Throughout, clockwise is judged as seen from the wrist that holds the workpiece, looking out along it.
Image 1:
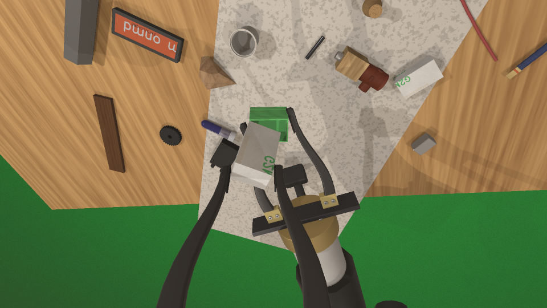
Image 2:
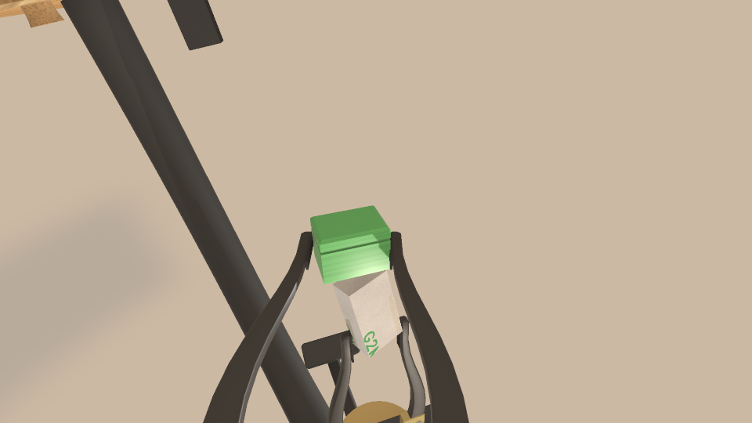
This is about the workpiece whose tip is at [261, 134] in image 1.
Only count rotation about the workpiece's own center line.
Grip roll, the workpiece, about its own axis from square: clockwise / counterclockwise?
Clockwise

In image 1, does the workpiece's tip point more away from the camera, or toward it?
Away

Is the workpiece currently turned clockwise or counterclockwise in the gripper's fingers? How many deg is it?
20° clockwise
